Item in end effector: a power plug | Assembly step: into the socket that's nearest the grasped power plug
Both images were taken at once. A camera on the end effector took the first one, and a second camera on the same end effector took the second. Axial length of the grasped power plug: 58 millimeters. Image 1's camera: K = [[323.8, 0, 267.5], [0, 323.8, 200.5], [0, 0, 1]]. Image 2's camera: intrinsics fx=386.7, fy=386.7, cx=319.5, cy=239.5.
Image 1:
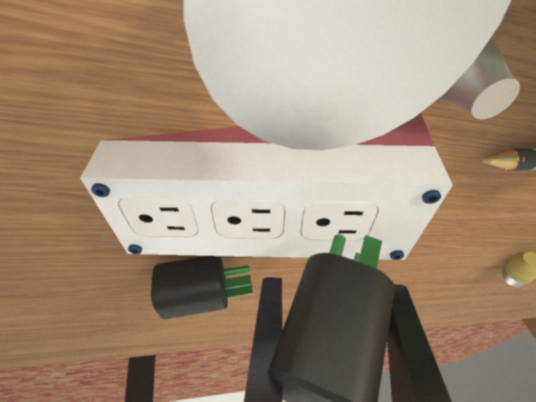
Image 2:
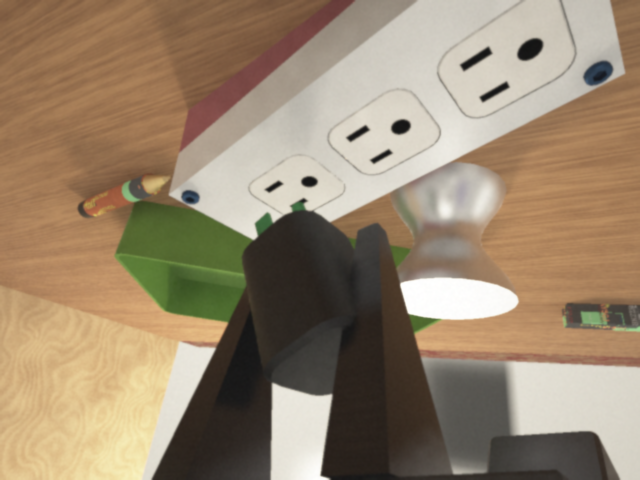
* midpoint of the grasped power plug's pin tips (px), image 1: (355, 242)
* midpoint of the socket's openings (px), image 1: (337, 222)
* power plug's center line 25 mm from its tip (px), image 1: (340, 300)
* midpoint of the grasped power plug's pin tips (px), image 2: (285, 217)
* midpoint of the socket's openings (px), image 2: (297, 189)
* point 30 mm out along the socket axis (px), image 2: (295, 263)
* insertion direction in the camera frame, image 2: [-0.02, -0.84, 0.54]
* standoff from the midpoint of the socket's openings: 9 mm
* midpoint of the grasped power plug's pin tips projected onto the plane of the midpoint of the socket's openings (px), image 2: (286, 196)
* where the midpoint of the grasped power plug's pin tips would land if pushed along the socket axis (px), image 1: (351, 222)
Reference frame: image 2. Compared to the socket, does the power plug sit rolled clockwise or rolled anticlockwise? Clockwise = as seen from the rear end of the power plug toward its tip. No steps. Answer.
clockwise
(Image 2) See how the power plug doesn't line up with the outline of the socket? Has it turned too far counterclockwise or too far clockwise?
clockwise
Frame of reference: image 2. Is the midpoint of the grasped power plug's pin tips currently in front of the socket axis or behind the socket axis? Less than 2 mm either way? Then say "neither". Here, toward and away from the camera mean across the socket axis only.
behind
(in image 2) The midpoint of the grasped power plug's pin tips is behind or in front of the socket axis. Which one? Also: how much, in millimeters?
4 mm behind
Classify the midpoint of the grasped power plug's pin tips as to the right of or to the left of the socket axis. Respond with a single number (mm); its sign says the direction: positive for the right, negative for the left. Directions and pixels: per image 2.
-4
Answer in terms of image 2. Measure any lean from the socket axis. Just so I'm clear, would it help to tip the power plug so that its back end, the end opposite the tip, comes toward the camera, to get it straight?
No
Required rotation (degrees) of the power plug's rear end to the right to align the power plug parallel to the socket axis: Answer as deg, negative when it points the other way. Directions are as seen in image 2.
-14
